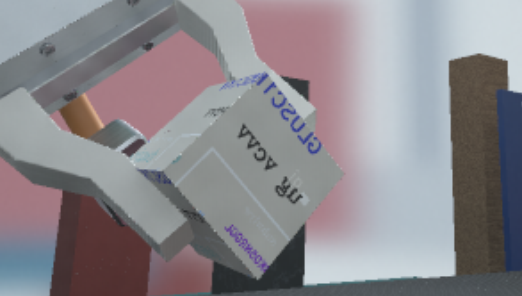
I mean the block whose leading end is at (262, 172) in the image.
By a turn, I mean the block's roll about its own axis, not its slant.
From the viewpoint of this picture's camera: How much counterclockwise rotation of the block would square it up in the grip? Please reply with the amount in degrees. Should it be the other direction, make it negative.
-5.2
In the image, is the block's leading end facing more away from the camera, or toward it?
Toward
